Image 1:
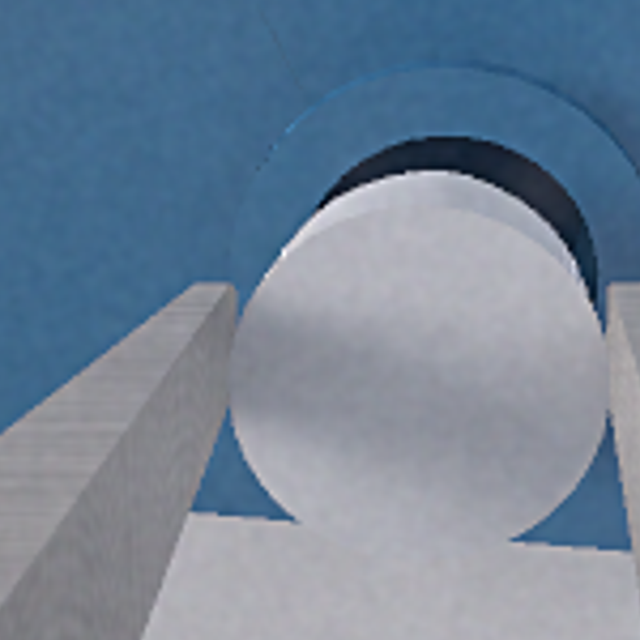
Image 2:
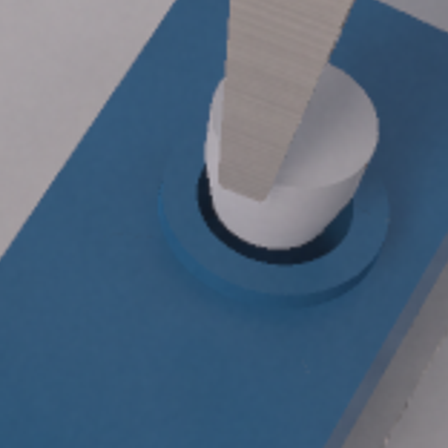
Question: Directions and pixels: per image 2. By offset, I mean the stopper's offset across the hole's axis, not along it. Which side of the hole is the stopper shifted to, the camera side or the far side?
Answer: The camera side, 1 mm.
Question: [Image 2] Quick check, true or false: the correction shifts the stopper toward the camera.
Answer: False
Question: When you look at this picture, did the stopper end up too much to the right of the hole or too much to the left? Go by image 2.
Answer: left
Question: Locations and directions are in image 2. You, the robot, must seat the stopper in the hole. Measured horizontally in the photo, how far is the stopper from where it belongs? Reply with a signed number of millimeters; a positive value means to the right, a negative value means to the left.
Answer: -1 mm
